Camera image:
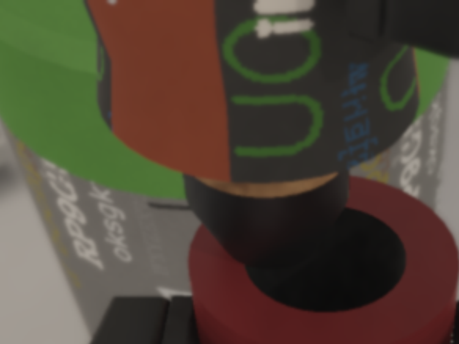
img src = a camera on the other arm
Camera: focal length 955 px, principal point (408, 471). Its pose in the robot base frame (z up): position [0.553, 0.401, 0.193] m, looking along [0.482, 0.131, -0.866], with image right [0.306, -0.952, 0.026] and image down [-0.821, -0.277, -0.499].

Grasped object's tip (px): (271, 237)
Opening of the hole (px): (325, 256)
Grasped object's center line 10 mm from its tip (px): (263, 113)
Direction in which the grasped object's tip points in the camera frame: [-0.06, 0.61, 0.79]
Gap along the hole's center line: 0 mm
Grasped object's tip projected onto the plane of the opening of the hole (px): (271, 239)

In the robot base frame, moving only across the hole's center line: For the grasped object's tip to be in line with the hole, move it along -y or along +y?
-y

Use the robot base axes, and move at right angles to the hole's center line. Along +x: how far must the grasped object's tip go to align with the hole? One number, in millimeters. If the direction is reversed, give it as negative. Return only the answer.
0

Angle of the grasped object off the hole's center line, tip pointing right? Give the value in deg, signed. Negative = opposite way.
0

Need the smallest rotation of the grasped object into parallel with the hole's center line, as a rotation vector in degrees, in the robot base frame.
[0, -1, 0]

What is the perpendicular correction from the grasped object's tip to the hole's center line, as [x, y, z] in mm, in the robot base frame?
[-0.3, -4.3, 0.1]

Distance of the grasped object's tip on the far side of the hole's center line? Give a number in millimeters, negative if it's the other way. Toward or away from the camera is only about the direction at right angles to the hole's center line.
2

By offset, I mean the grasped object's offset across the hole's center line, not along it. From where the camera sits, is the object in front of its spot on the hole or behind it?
behind

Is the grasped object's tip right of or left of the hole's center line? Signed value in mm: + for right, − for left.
-4

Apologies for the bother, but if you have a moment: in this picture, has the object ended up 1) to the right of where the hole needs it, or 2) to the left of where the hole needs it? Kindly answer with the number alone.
2
